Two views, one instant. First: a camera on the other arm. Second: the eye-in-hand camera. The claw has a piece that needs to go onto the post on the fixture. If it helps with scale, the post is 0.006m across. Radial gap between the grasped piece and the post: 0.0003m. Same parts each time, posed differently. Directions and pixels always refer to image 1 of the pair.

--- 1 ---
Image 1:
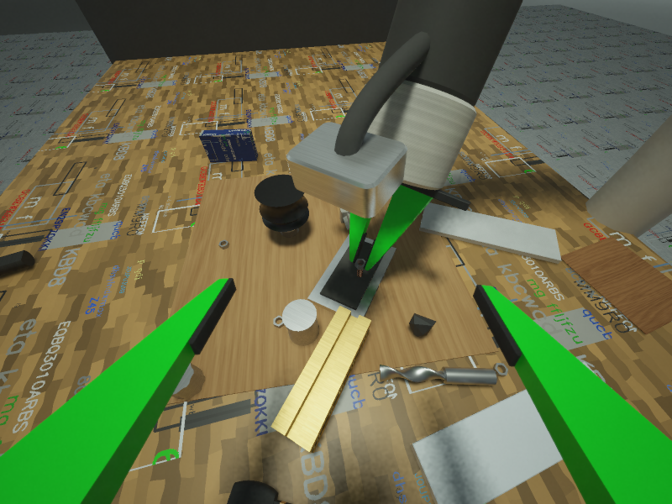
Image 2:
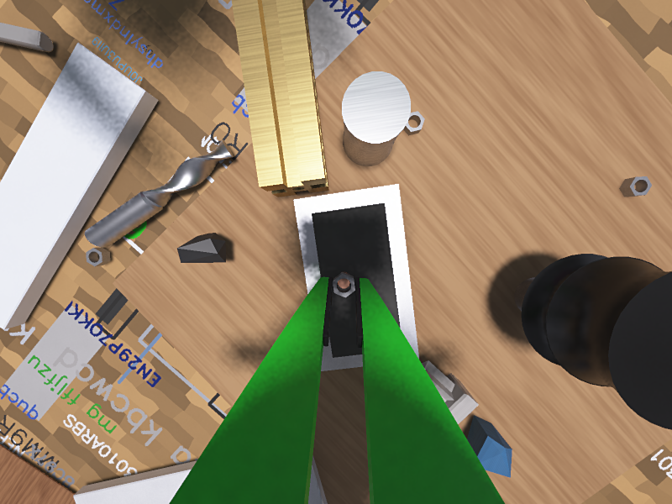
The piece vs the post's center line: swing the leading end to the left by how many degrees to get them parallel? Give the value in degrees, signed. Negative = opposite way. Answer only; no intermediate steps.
0
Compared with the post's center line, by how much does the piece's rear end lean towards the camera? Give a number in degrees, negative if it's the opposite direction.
0
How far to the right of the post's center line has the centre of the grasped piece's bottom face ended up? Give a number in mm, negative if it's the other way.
0

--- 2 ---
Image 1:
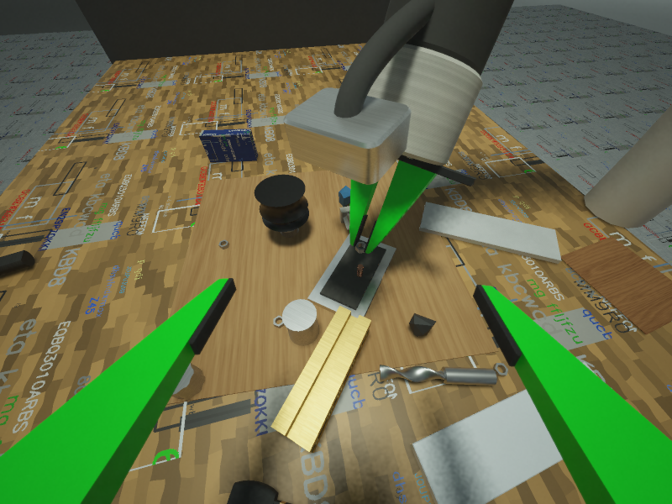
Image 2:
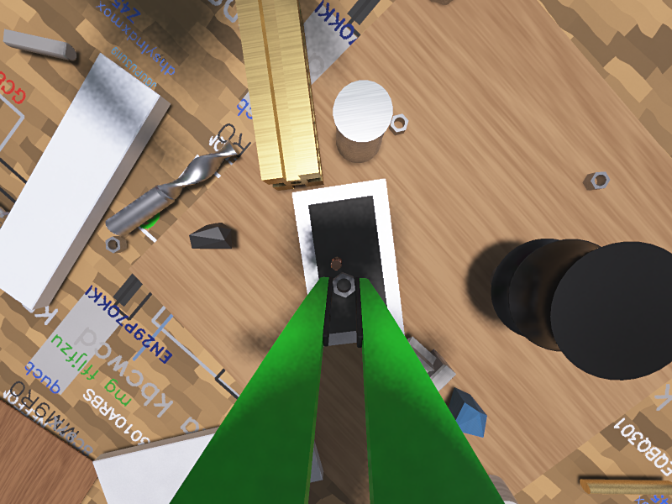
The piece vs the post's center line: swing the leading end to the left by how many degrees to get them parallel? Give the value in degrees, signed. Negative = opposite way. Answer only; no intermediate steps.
0
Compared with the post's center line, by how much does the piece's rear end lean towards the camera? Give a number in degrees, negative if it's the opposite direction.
0
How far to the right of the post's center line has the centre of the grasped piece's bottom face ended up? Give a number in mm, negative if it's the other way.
-1
